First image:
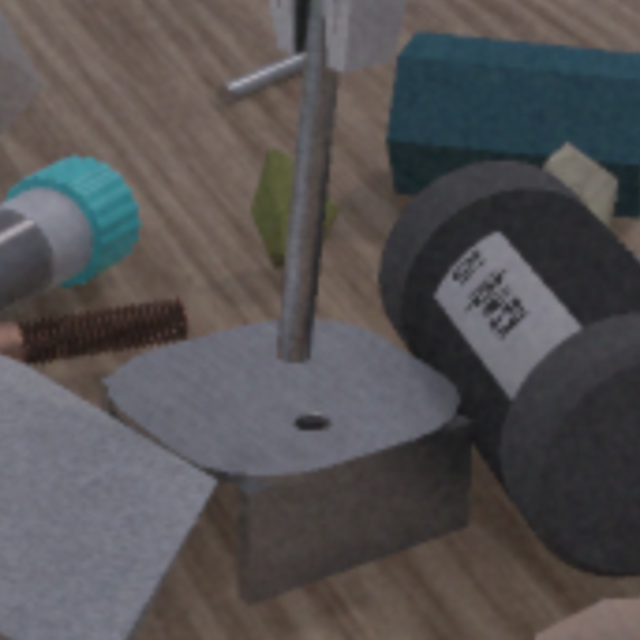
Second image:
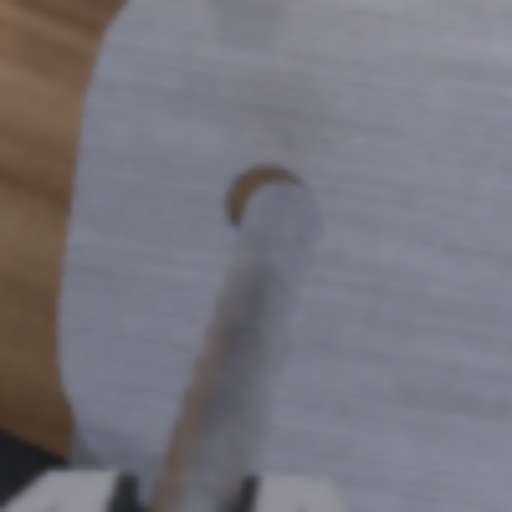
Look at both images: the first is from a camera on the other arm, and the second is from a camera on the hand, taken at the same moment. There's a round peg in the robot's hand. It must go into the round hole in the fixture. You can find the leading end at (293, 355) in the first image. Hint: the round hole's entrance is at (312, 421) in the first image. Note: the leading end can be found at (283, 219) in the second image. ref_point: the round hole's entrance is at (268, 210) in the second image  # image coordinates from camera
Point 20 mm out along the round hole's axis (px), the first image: (313, 298)
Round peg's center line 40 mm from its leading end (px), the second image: (210, 469)
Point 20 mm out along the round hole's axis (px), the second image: (250, 295)
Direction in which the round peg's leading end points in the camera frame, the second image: [0.03, -0.44, 0.90]
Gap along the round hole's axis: 11.0 mm
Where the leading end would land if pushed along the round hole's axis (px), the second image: (291, 176)
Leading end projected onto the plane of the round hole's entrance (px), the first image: (293, 423)
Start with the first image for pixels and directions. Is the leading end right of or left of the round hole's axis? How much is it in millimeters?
Left, 2.8 mm
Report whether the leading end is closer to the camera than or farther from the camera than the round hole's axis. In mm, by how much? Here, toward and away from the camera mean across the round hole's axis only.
Closer, 0.4 mm
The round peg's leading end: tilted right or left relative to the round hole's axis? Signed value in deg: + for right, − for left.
-5
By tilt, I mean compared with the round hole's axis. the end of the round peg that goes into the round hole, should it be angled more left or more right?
right
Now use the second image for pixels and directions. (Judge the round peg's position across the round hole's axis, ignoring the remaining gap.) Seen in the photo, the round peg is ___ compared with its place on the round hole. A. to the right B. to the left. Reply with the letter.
A
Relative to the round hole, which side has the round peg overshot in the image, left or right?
Right
